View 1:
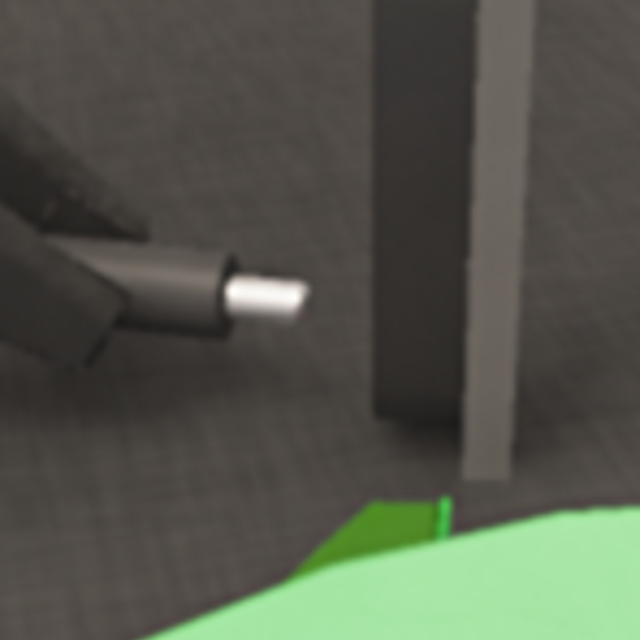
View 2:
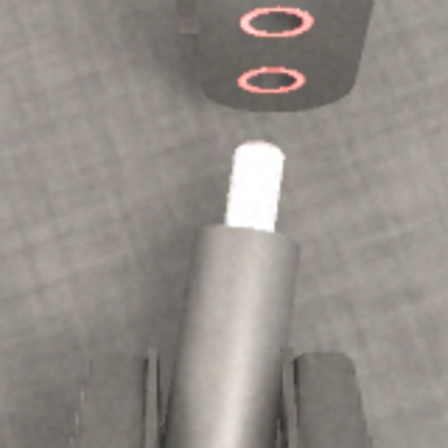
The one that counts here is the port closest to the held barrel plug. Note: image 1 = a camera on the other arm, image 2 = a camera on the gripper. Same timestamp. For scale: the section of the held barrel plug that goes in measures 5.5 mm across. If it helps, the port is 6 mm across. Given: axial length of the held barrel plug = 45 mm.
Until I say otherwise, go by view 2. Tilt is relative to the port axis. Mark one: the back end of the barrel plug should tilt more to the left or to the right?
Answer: right

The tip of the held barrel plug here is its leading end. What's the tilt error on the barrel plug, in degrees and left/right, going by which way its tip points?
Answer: 9° right

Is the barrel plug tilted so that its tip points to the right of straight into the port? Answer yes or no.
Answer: yes

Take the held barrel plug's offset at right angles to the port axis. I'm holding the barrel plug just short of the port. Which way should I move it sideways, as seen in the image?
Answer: Right.

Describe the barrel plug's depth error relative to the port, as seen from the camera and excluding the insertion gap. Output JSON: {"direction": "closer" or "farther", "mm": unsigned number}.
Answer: {"direction": "closer", "mm": 3.5}
